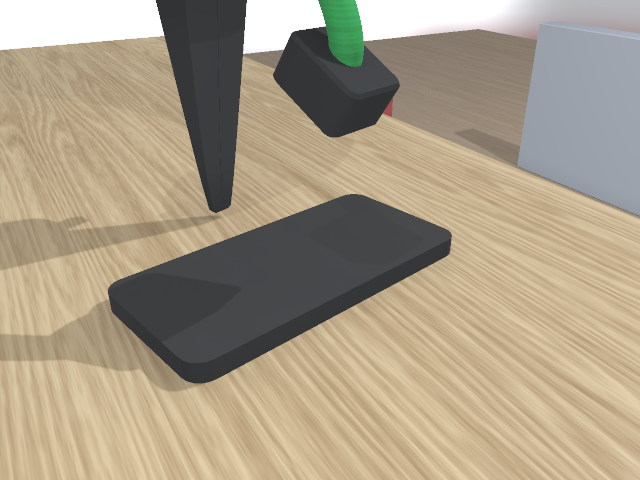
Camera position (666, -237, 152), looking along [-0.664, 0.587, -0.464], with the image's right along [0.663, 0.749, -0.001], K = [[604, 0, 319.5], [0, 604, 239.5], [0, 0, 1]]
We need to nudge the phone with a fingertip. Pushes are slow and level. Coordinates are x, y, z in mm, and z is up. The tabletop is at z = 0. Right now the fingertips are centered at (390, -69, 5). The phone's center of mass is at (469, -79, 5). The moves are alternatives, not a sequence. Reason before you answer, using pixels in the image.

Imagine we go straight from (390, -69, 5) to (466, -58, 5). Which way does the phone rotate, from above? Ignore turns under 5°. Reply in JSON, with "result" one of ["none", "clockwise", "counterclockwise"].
Center of mass: (293, 267)
Path: (220, 209) to (322, 251)
Looking along the push, its line passes 20 mm left of the center of mass.
Pushing on the left turns it clockwise.
Answer: {"result": "clockwise"}

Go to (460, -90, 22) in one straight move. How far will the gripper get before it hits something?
Path of the gripper's tip: (220, 209) to (262, 235)
Height above the table: 5 mm to 22 mm
Nothing is in the way.
Answer: All the way

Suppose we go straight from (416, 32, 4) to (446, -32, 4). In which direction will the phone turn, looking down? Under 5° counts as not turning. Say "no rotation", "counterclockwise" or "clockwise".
Center of mass: (293, 267)
Path: (373, 180) to (333, 224)
The line of the push goes through the center of mass.
That leaves almost no lever to turn it.
Answer: no rotation
